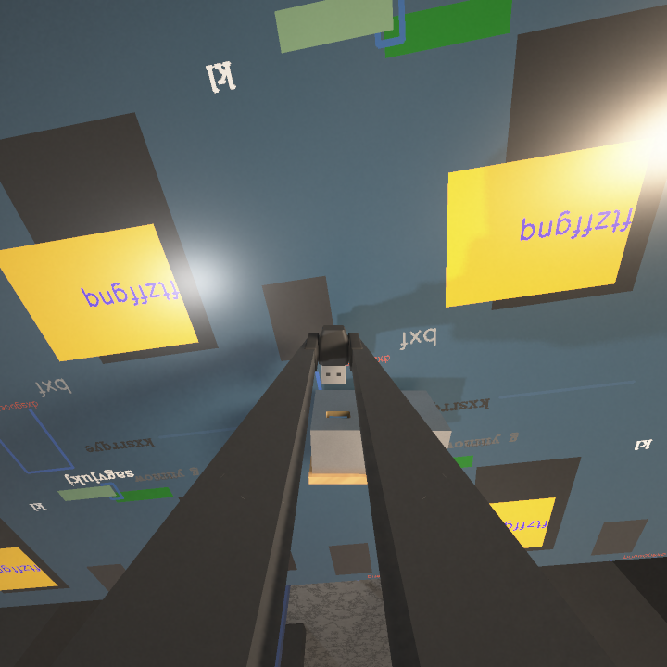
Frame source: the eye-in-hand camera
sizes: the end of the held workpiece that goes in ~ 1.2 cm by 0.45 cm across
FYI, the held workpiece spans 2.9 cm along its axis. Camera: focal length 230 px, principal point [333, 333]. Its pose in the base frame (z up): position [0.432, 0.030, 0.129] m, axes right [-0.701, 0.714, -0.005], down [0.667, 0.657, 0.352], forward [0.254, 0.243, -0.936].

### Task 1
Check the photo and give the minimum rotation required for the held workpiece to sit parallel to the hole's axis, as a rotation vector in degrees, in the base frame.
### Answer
[0, 0, 0]
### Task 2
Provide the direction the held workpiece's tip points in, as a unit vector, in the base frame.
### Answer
[0.71, 0.70, 0.00]
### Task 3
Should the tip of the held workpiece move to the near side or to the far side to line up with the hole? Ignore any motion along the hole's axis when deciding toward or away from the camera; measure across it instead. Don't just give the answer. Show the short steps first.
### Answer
Tip at [333, 382], hole at [338, 414]
Gap along the axis ≈ 18.6 mm
Pushed straight in, it lands at [333, 411]
Its miss has a component of 2.8 px to the far side
Scale that way ≈ 1.26 px/mm
Offset = 2.8 / 1.26 = 2.2 mm
Final answer: near side
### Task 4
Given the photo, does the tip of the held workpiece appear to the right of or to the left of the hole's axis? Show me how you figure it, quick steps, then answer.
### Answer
Tip at [333, 382], hole at [338, 414]
Gap along the axis ≈ 18.6 mm
Pushed straight in, it lands at [333, 411]
Its miss has a component of 5.0 px left
Scale that way ≈ 1.87 px/mm
Offset = 5.0 / 1.87 = 2.7 mm
Final answer: left
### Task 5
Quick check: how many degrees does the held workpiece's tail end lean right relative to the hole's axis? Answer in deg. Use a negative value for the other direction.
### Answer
0
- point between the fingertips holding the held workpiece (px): [333, 342]
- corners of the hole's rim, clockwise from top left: [326, 411], [350, 411], [350, 418], [326, 417]
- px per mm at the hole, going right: 1.9
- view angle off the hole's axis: 50 deg
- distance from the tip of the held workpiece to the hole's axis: 3.5 mm
